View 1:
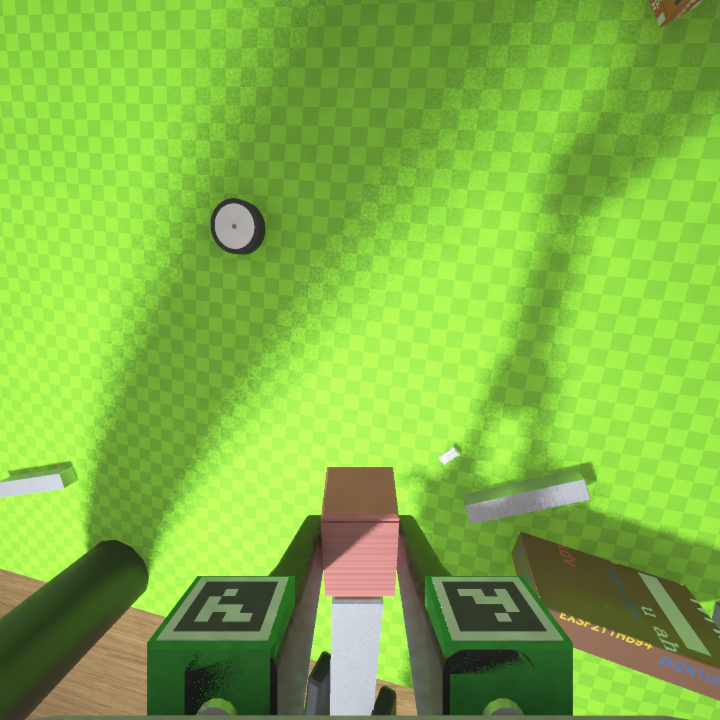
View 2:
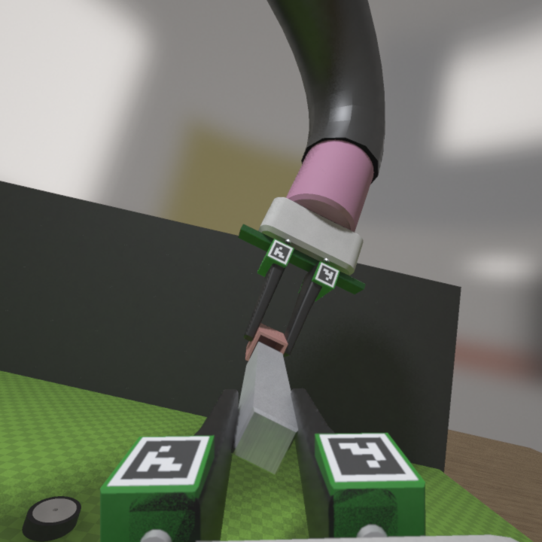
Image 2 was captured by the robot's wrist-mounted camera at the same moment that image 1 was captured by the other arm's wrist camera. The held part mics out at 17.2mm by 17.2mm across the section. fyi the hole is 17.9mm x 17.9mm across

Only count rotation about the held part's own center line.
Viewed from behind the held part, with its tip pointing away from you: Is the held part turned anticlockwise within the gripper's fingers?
no
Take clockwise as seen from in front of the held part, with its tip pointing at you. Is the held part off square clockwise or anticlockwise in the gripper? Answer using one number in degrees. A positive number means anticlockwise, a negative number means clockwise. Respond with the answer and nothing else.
27
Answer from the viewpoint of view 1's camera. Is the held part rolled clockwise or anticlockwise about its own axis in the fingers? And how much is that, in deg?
anticlockwise, 27°
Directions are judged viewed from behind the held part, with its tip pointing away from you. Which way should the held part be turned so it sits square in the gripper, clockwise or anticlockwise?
anticlockwise
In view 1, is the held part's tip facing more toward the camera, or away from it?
toward
